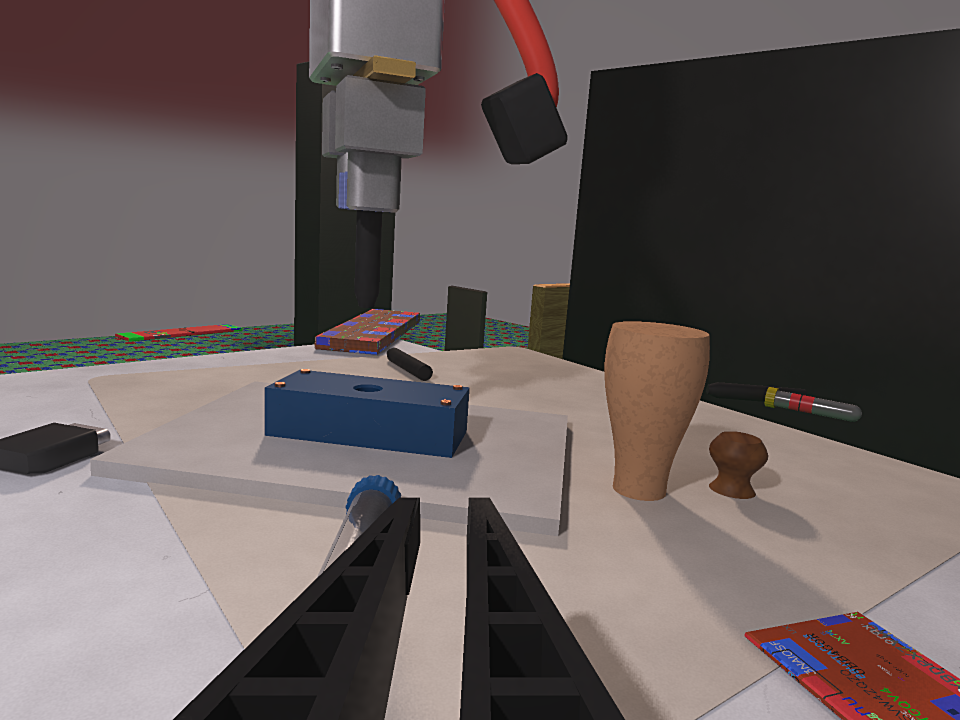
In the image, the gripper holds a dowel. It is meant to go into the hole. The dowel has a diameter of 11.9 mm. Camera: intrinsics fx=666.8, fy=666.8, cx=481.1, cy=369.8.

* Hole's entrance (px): (368, 388)
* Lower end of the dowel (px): (366, 306)
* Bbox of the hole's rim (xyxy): [355, 385, 380, 391]
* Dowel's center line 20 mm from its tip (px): (367, 265)
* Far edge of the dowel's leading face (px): (366, 305)
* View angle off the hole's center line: 75 deg
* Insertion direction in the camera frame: [-0.07, 0.97, 0.22]
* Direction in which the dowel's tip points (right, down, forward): [-0.07, 0.97, 0.22]
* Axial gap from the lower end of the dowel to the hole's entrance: 41.5 mm
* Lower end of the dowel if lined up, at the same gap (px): (370, 306)
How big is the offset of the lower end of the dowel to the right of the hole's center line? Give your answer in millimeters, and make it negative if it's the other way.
-2.1
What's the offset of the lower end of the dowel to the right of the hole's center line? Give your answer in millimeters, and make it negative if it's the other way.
-2.1
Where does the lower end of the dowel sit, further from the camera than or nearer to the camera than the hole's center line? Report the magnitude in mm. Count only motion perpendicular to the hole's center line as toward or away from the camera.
3.0 mm nearer
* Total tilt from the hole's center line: 0 deg
